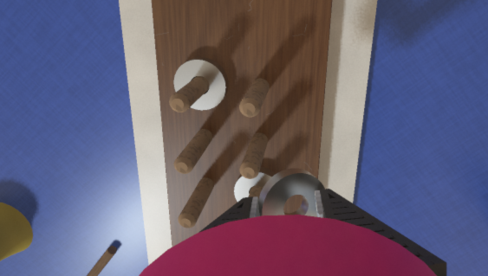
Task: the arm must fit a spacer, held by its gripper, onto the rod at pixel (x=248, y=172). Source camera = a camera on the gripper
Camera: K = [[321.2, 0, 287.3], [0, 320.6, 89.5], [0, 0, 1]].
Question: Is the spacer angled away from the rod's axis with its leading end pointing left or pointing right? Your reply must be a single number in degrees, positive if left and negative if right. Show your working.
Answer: Leading end at [290, 200]
10 mm back along its center line: [299, 211]
If it were straight, that would be at [288, 217]
The difference has a component of 9.3 px right
At about 2.64 px/mm, that's 9.3 / 2.64 = 3.5 mm
Its tail end leans asin(3.5 / 10) = 20° that way, so its leading end points left
So: 20
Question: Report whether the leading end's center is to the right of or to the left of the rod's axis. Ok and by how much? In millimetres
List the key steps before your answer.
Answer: Leading end at [290, 200], rod at [248, 172]
Gap along the axis ≈ 16.6 mm
Pushed straight on, it lands at [293, 178]
Its miss has a component of 44.6 px right
Scale that way ≈ 2.18 px/mm
Offset = 44.6 / 2.18 = 20.5 mm
So: 20.5 mm right
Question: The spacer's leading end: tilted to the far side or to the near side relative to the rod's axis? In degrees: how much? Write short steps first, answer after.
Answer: Leading end at [290, 200]
10 mm back along its center line: [299, 211]
If it were straight, that would be at [288, 217]
The difference has a component of 6.1 px to the near side
At about 2.21 px/mm, that's 6.1 / 2.21 = 2.8 mm
Its tail end leans asin(2.8 / 10) = 16° that way, so its leading end points to the far side
So: 16° to the far side
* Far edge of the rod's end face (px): [247, 177]
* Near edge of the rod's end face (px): [249, 167]
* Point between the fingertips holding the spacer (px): [287, 205]
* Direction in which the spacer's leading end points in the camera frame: [-0.34, -0.09, 0.94]
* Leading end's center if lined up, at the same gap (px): [240, 194]
